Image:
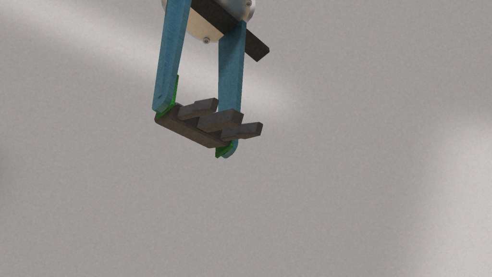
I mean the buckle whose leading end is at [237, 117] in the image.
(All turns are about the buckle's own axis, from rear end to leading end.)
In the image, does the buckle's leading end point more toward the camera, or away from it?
toward
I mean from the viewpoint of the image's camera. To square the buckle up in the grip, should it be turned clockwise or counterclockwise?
clockwise
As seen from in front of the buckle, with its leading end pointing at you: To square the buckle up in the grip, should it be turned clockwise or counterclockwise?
clockwise
